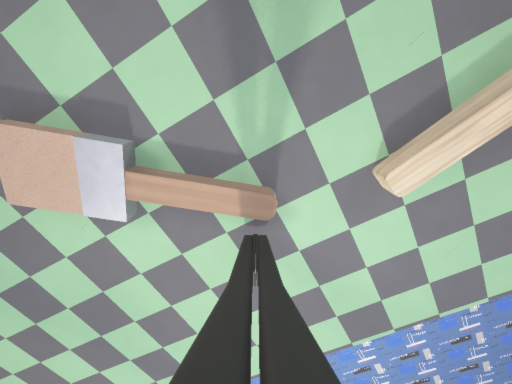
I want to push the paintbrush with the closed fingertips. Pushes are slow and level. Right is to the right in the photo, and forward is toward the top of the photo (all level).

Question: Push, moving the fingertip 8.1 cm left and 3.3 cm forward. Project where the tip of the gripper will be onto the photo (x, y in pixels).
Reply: (124, 195)

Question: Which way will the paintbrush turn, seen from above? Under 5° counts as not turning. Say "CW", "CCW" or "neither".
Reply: neither

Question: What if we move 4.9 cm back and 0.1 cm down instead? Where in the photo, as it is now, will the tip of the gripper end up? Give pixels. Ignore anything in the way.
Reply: (255, 293)

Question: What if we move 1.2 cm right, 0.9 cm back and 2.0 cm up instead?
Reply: (275, 271)
